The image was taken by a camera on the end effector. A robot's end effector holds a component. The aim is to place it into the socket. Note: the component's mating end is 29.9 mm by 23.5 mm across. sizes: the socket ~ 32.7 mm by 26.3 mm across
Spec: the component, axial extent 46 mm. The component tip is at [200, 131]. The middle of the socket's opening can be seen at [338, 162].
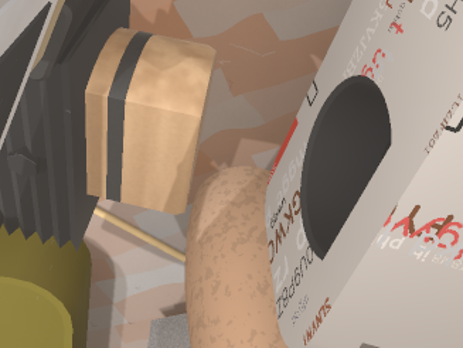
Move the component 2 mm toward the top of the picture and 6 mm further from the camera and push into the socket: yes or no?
No. Swing the component's tail end 4.5 degrees toward the top of the picture and 10.5 degrees nearer to the camera, pivoting on its tip. Roll it 12.2 degrees anticlockwise, as seen from its tail end. Then make that move, and guide it straight in.
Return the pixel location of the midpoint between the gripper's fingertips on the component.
[20, 63]
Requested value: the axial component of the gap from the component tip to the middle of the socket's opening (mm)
28 mm
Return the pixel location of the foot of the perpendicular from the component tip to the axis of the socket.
[198, 119]
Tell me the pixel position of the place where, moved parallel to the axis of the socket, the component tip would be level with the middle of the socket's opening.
[350, 176]
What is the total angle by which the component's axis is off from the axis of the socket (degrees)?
11.5 degrees
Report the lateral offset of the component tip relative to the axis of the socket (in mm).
6 mm
